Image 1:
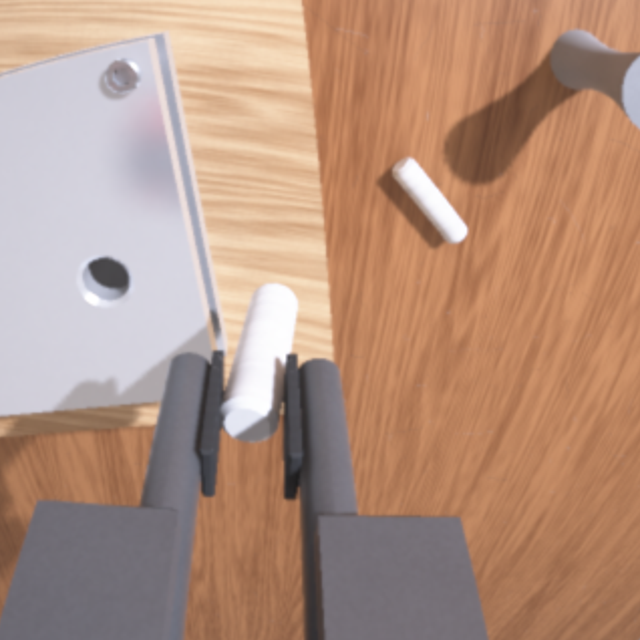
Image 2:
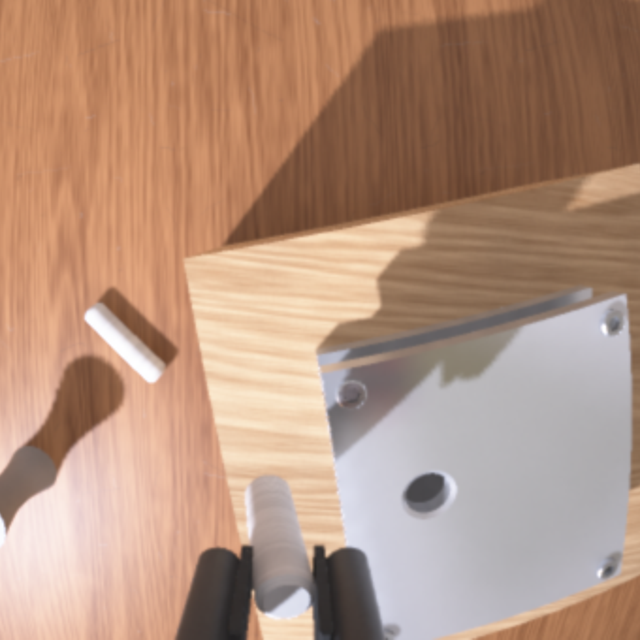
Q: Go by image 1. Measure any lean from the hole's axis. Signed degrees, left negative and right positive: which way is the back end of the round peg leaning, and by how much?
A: -6°
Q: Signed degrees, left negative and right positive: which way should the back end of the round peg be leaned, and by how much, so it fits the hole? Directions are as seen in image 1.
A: +6°
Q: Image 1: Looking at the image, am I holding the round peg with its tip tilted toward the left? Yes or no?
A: No
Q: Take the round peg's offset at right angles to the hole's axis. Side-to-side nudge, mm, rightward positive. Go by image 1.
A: -36 mm
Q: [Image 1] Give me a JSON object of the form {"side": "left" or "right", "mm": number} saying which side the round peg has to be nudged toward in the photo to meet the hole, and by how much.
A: {"side": "left", "mm": 36}
